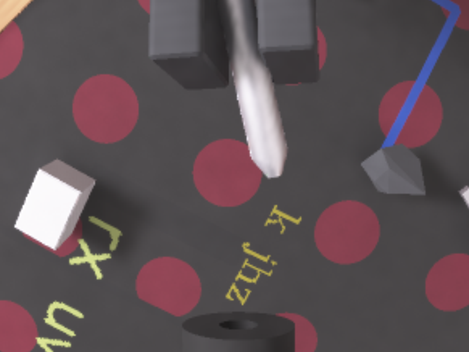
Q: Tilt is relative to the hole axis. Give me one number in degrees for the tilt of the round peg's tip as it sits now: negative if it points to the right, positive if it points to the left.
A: -13°
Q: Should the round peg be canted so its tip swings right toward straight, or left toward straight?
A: Left
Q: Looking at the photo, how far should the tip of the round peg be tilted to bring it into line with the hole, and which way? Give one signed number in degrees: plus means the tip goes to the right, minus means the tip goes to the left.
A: -13°
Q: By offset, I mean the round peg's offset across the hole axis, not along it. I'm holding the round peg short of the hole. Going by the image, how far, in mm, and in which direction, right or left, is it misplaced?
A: 5.5 mm, right
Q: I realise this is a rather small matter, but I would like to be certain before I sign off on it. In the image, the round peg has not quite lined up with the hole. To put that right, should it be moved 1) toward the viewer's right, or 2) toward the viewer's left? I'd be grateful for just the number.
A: 2
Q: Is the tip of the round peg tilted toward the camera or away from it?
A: away
